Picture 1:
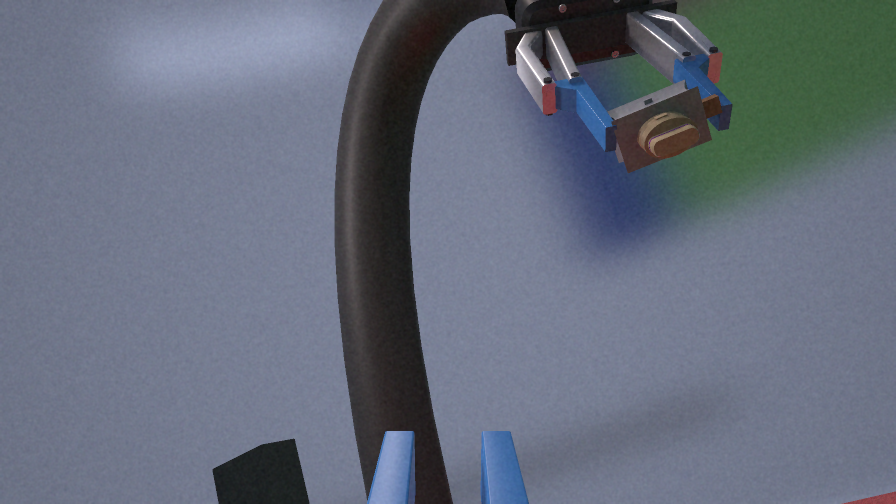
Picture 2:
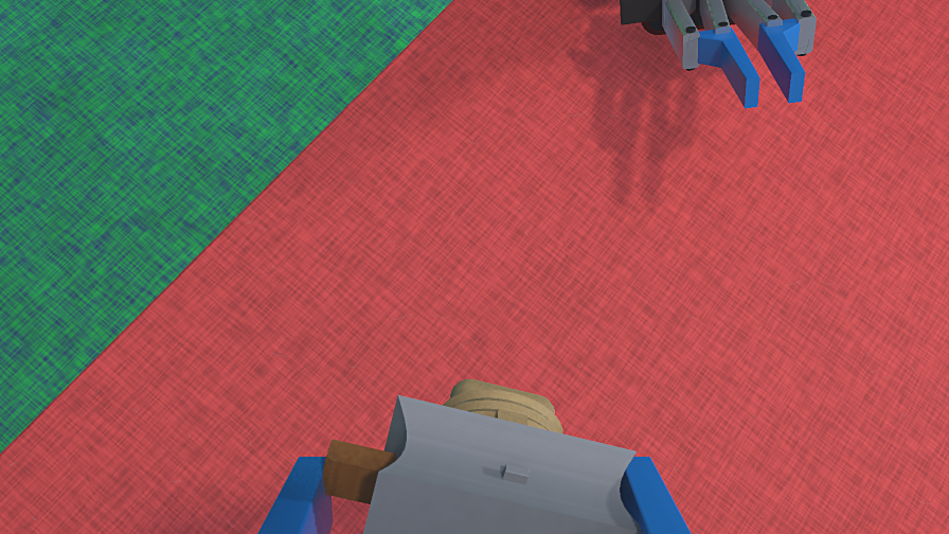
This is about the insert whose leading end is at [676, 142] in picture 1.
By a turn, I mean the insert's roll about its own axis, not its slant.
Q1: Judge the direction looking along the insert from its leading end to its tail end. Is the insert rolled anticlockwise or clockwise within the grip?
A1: anticlockwise
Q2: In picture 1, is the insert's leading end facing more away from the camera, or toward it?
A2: toward
